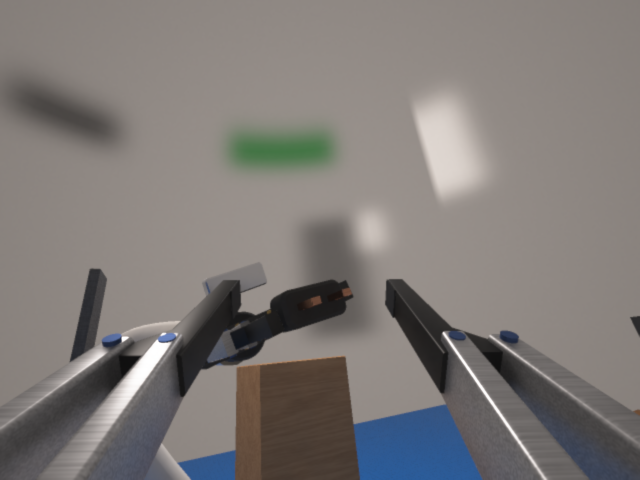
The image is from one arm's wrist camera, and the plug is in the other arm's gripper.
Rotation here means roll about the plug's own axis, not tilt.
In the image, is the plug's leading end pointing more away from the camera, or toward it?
Toward

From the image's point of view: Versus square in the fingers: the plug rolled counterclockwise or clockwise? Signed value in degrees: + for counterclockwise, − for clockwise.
-7.2
